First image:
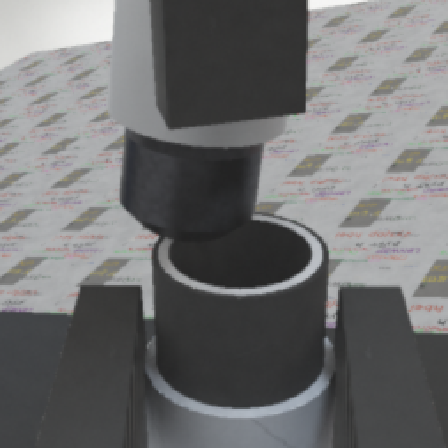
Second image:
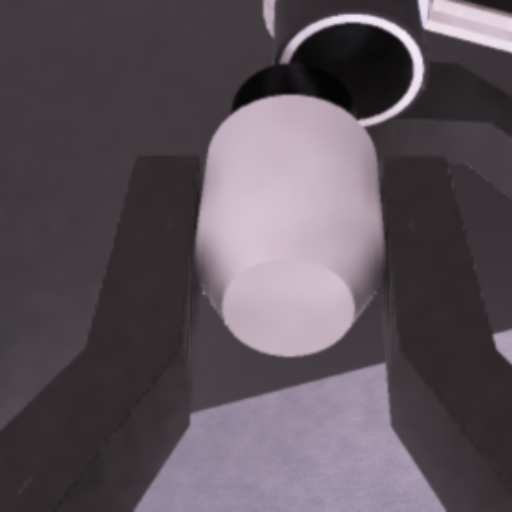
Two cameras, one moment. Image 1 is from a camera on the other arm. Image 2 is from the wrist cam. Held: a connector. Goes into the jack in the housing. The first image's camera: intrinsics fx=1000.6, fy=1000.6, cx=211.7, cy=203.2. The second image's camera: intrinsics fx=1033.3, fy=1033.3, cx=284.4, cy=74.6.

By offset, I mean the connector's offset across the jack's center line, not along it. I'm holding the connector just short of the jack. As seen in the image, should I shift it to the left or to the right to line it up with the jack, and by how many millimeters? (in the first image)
To the right, 6.6 mm
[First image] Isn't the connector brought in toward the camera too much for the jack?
No
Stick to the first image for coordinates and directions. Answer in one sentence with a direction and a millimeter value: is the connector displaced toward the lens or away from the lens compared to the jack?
It is displaced 6.4 mm away from the lens.
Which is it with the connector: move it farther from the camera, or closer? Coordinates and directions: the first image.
Move it closer to the camera, 6.4 mm.
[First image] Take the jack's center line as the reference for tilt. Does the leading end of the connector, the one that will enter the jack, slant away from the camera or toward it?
toward
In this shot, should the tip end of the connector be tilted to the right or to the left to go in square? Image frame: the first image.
It should be tilted to the right.
